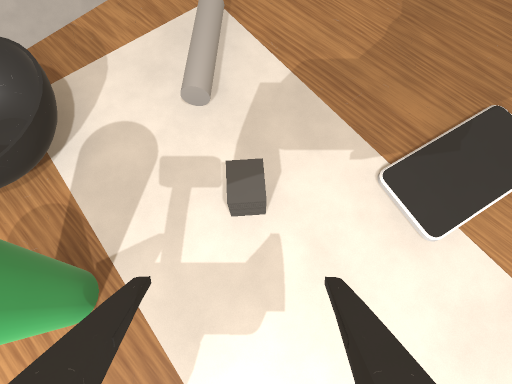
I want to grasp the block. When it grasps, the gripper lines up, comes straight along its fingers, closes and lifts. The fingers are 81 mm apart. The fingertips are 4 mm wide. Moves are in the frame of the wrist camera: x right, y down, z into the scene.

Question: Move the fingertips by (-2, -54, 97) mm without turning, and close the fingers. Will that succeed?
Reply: Yes.

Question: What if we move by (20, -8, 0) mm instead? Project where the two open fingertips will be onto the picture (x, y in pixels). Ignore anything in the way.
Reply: (193, 261) and (367, 262)

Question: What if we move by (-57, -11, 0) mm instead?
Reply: (29, 255) and (202, 256)

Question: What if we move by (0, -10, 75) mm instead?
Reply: (188, 234) and (299, 234)

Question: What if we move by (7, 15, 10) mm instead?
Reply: (172, 302) and (333, 302)

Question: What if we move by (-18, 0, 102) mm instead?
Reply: (174, 241) and (273, 241)

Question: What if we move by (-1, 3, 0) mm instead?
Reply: (149, 286) and (322, 287)

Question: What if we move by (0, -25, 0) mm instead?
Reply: (150, 226) and (324, 226)

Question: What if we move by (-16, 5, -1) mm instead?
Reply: (115, 290) and (290, 290)
